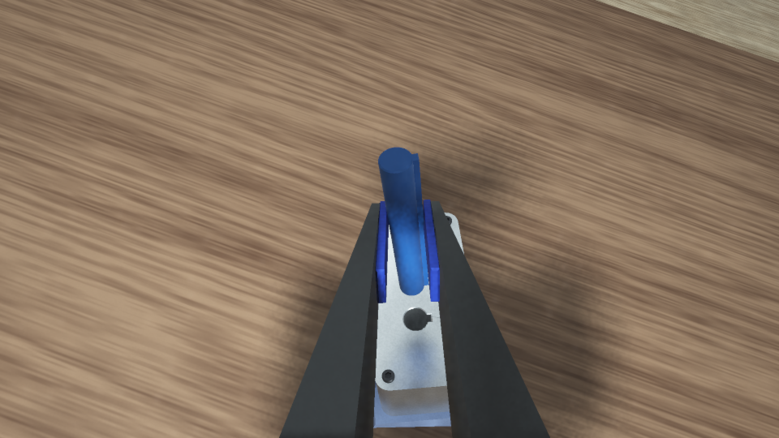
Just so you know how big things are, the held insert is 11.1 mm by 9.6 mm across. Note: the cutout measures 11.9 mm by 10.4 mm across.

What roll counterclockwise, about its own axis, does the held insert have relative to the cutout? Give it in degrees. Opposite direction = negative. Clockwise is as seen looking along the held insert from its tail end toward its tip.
3
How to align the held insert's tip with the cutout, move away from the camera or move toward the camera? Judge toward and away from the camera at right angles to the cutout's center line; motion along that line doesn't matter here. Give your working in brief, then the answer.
Tip at [411, 285], cutout at [415, 318]
Gap along the axis ≈ 27.5 mm
Pushed straight in, it lands at [413, 316]
Its miss has a component of 3.0 px away from the camera
Scale that way ≈ 2.16 px/mm
Offset = 3.0 / 2.16 = 1.4 mm
Answer: Toward
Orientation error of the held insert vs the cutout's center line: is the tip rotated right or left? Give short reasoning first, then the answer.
Tip at [411, 285]
50 mm back along its center line: [401, 206]
If it were straight, that would be at [409, 206]
The difference has a component of 7.6 px left
At about 3.28 px/mm, that's 7.6 / 3.28 = 2.3 mm
Its tail end leans asin(2.3 / 50) = 3° that way, so its tip points right
Answer: Right
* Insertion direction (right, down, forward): [0.05, 0.59, 0.81]
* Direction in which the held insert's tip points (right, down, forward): [0.10, 0.58, 0.81]
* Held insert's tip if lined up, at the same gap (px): [414, 288]
